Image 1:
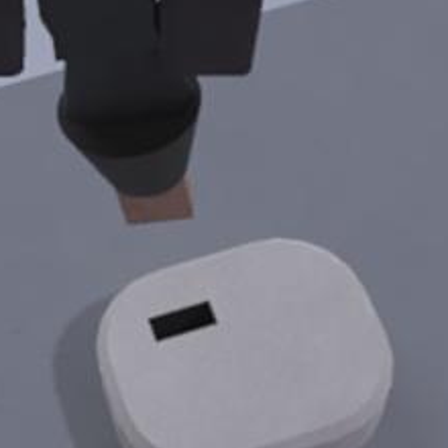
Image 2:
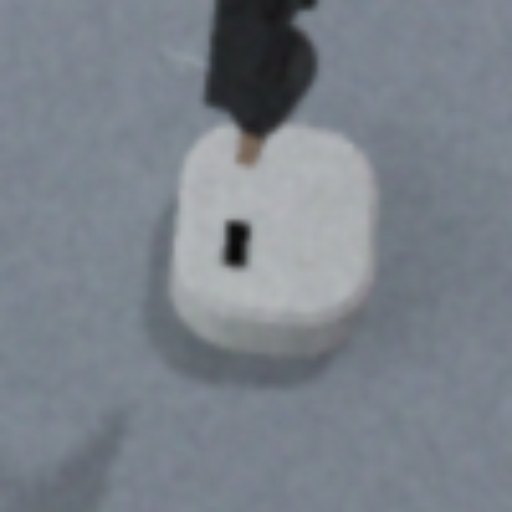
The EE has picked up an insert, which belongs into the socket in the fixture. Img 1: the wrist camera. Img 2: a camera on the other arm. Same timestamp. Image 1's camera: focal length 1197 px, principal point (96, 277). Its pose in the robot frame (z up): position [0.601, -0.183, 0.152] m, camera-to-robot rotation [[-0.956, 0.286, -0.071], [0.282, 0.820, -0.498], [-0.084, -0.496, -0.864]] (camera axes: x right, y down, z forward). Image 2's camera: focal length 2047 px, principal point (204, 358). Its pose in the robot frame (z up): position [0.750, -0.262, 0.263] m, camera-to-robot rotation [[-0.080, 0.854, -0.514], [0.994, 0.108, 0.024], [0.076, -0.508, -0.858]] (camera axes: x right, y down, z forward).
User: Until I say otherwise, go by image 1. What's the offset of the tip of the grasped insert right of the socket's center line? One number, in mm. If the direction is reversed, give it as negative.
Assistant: -1.9
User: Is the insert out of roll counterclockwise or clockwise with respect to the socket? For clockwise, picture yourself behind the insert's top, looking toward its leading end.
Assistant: Clockwise
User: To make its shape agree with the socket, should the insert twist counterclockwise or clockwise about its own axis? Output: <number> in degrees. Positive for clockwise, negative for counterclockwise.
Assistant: -16
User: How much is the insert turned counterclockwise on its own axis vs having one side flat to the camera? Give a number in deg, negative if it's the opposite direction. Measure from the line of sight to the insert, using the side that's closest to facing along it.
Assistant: -12
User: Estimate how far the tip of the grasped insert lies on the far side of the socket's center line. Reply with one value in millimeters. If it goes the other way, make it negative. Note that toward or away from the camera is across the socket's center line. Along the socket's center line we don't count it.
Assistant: -0.6
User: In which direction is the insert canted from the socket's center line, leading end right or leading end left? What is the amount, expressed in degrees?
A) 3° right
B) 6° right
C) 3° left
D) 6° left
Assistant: B
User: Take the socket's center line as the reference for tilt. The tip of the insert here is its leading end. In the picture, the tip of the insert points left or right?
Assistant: right
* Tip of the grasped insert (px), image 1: (160, 212)
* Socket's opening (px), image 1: (182, 321)
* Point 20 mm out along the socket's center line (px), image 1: (178, 239)
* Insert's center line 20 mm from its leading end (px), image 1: (128, 104)
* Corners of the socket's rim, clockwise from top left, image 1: (147, 318), (208, 300), (218, 323), (156, 342)
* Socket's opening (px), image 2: (236, 244)
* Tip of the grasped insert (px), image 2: (253, 145)
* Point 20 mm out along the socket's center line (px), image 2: (249, 163)
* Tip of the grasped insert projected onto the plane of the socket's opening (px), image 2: (236, 255)
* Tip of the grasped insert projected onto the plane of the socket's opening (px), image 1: (168, 325)
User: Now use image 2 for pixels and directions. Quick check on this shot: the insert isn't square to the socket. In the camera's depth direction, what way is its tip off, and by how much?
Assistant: Away from the camera, 7°
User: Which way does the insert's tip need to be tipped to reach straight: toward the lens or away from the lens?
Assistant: Toward the lens, by 7°.
